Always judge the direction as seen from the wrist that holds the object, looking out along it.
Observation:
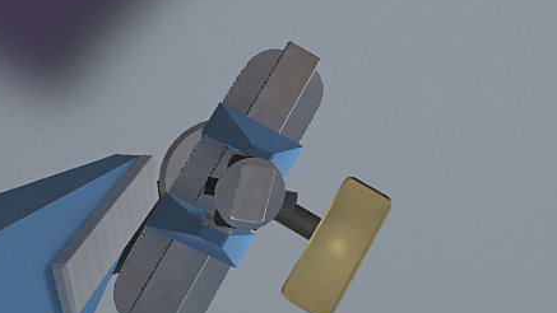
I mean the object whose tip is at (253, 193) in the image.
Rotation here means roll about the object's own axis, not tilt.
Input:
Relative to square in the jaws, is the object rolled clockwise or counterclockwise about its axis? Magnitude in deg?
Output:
15.5 degrees clockwise
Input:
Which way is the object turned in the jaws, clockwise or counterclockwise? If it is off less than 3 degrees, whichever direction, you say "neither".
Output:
Clockwise
